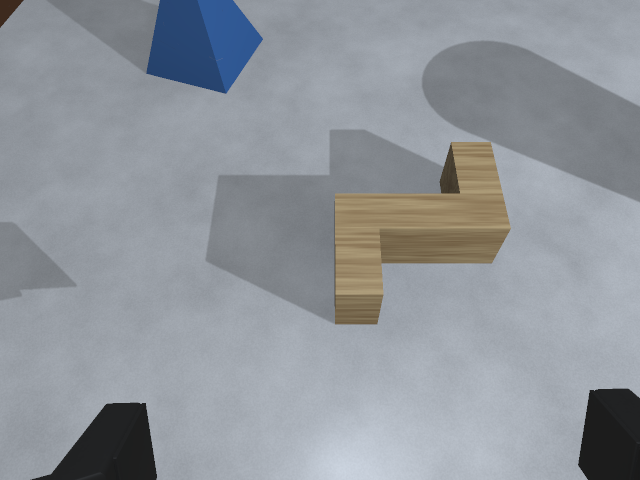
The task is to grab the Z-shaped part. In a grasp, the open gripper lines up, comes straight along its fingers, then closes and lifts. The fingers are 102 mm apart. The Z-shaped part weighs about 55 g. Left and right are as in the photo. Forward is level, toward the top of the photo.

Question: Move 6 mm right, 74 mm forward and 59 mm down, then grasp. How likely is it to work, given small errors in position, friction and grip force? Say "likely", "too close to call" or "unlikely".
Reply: too close to call

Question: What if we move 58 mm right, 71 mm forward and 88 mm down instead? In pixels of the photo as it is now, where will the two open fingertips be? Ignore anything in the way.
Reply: (362, 314) and (584, 307)

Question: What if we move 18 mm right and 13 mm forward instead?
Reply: (231, 383) and (639, 371)
